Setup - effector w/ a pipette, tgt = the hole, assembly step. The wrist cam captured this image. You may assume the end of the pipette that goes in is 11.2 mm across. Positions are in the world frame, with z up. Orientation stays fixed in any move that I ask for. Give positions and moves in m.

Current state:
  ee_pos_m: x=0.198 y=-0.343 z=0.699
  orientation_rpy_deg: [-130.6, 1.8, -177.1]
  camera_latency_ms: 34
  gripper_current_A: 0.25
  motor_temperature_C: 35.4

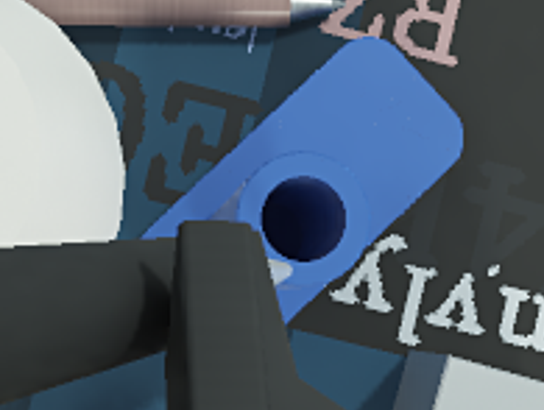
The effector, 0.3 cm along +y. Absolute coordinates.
x=0.198 y=-0.340 z=0.699
